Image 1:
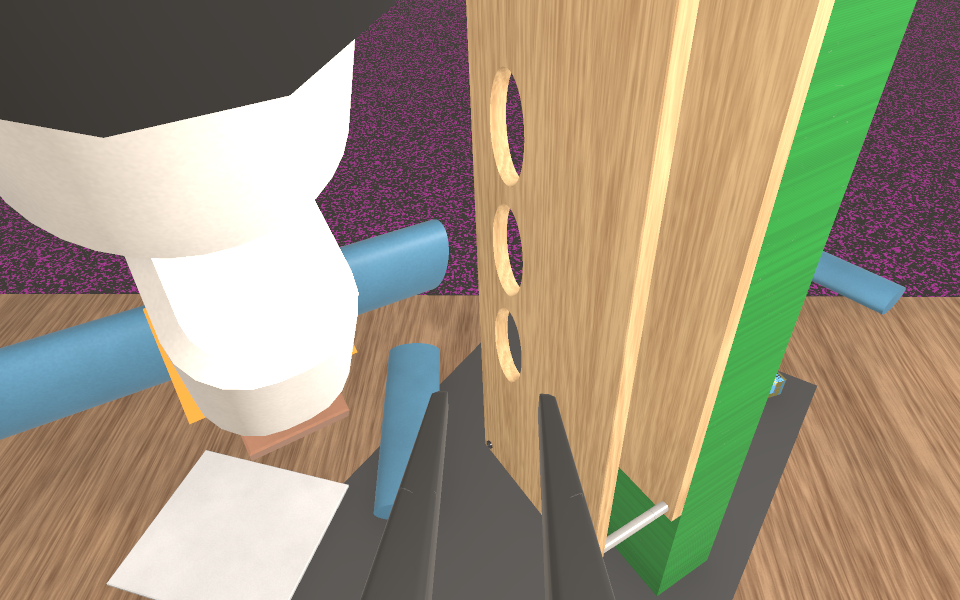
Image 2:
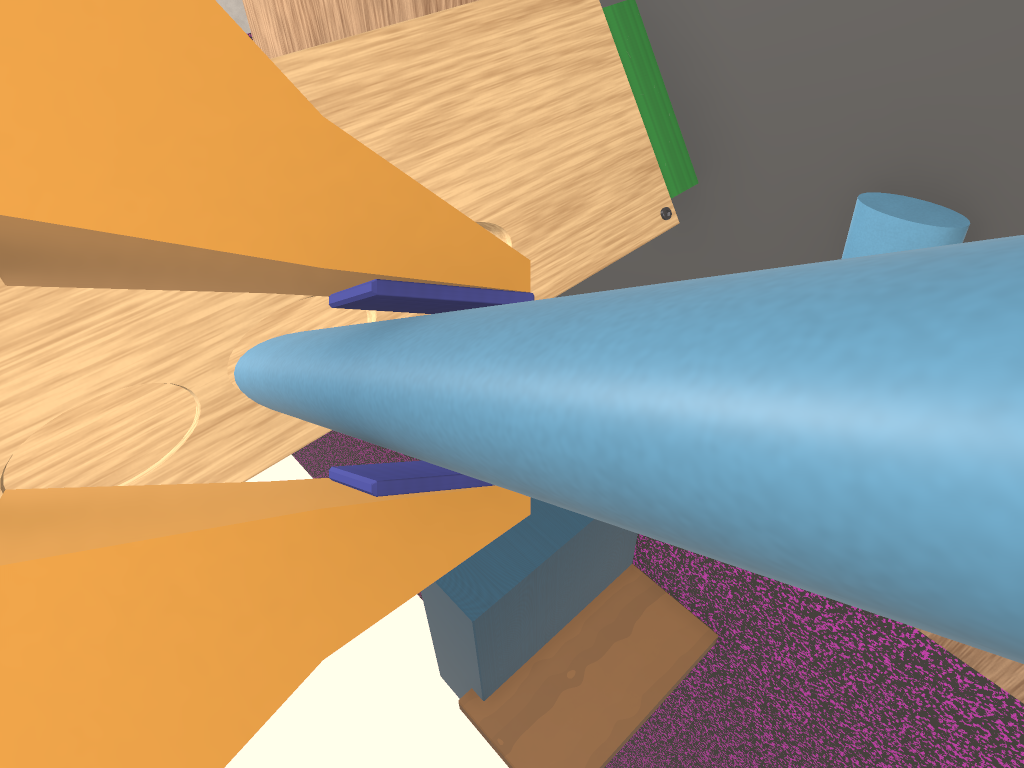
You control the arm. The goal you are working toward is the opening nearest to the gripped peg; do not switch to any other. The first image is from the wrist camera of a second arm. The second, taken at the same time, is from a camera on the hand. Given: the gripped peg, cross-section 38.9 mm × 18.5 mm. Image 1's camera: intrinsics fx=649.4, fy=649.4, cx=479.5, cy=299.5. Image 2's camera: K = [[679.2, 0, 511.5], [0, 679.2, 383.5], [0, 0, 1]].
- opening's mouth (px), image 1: (507, 252)
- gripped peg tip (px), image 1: (431, 256)
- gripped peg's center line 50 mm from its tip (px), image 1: (292, 301)
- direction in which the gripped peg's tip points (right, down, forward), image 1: [0.85, -0.31, 0.42]
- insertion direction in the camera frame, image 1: [0.85, -0.36, 0.39]
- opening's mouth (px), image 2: (306, 341)
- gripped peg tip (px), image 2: (333, 374)
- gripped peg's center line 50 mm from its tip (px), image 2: (428, 382)
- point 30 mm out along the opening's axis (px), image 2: (347, 334)
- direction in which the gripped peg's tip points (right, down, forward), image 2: [-0.50, -0.03, 0.86]
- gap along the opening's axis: 27.6 mm
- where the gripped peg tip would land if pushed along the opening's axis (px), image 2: (296, 375)
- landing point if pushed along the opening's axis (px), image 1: (497, 230)
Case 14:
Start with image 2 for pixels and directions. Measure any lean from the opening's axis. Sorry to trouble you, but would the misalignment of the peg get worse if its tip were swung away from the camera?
Yes
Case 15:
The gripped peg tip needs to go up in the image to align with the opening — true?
yes
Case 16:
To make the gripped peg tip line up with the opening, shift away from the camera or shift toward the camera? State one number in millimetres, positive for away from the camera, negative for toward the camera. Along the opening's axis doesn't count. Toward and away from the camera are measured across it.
3.3
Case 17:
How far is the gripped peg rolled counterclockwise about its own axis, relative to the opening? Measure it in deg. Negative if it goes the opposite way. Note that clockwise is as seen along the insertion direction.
-28.8
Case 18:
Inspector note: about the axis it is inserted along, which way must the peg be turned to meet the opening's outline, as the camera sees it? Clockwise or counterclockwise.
counterclockwise
